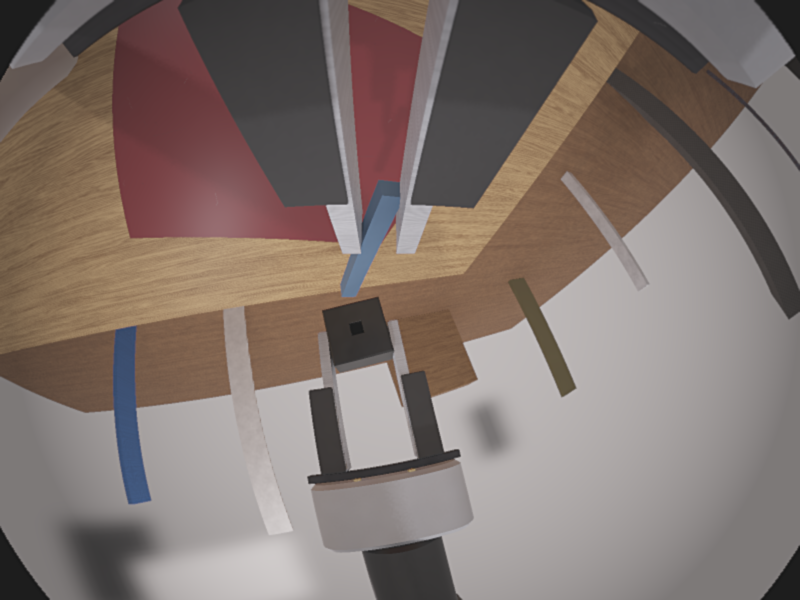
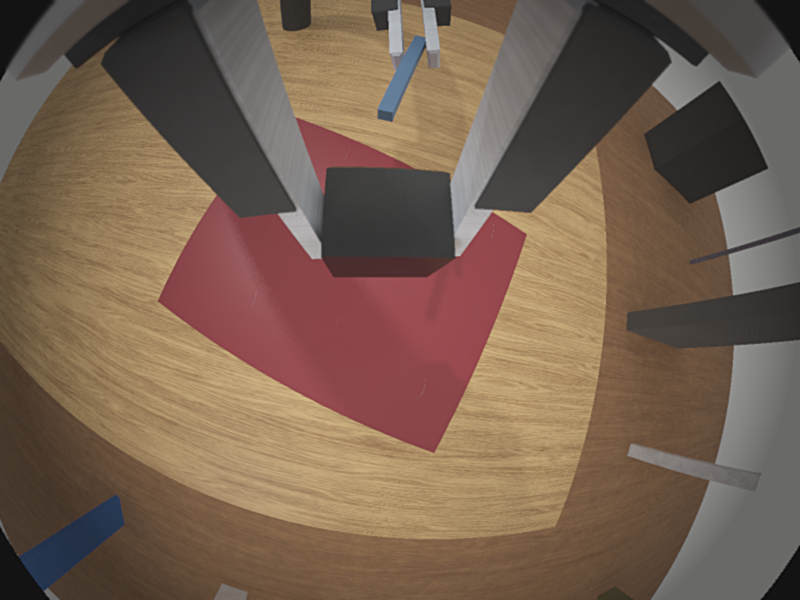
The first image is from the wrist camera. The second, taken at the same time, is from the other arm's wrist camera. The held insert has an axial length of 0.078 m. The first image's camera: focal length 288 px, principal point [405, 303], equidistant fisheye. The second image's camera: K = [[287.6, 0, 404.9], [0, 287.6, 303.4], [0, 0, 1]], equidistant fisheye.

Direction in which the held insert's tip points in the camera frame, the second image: [-0.26, 0.96, -0.09]
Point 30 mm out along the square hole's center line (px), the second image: [385, 136]
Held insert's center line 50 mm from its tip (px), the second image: [410, 62]
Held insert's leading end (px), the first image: [347, 290]
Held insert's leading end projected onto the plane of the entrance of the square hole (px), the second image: [383, 199]
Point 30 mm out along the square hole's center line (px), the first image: [352, 313]
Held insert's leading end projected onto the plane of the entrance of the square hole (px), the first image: [354, 318]
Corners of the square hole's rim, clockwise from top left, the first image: [348, 323], [361, 320], [364, 332], [351, 335]
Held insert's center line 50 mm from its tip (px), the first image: [370, 235]
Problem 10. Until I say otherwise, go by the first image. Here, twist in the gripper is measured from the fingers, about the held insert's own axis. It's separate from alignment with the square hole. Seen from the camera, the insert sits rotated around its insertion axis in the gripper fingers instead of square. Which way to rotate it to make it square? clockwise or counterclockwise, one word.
clockwise
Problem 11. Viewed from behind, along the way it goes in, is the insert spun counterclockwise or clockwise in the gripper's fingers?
counterclockwise
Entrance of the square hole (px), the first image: [356, 328]
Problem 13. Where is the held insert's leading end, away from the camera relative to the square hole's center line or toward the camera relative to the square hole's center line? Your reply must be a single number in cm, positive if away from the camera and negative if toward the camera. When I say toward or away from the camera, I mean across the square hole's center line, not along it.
0.70
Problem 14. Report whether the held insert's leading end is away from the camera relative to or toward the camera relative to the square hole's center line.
Away
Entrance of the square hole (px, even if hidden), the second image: [384, 192]
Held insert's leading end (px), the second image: [384, 115]
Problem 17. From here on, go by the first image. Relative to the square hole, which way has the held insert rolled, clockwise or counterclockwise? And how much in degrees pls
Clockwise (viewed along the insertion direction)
Clockwise, 5 deg
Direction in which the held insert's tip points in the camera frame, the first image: [-0.35, 0.41, 0.84]
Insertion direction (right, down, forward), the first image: [-0.09, 0.37, 0.92]
